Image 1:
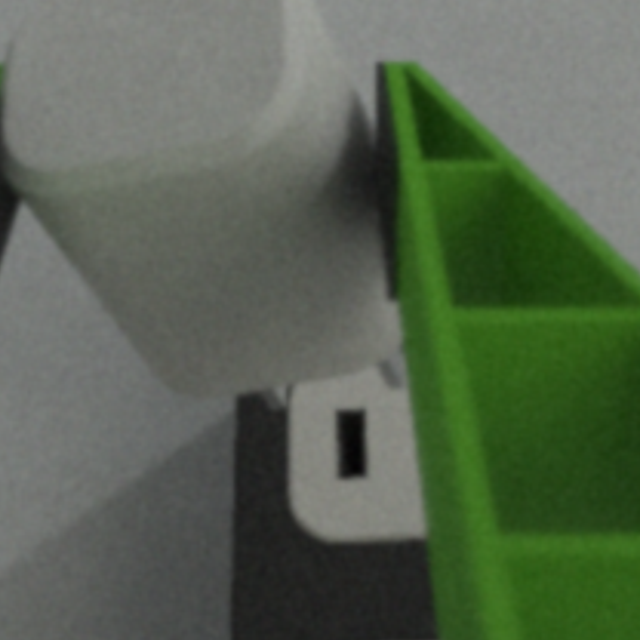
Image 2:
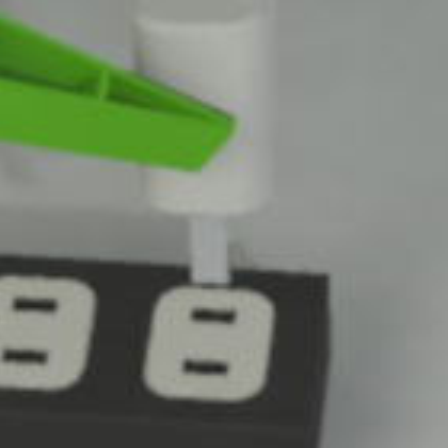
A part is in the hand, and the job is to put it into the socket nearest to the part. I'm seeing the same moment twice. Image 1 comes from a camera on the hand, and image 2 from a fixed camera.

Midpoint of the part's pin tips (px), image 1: [337, 372]
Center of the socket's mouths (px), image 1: [409, 440]
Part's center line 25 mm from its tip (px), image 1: [261, 248]
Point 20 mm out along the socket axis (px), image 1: [397, 342]
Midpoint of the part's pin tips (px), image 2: [215, 262]
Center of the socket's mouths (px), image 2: [209, 341]
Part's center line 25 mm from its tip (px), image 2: [210, 143]
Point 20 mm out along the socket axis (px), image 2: [205, 264]
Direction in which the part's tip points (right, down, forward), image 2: [0.00, 0.81, 0.58]
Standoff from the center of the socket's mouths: 13.7 mm
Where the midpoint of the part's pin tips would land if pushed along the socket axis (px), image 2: [217, 315]
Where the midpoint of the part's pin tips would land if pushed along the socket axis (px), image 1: [348, 437]

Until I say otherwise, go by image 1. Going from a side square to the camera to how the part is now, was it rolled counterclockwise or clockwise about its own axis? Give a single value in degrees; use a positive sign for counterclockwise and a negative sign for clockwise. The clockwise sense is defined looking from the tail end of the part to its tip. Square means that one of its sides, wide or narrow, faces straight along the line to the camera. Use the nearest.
-26.9

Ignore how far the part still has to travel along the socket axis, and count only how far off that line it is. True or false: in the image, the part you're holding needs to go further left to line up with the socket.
False

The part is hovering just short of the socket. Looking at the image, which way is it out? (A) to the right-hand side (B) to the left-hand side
B

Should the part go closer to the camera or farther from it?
Closer

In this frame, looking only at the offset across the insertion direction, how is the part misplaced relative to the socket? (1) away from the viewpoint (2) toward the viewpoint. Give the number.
1

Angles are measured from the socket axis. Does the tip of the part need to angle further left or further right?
Further left
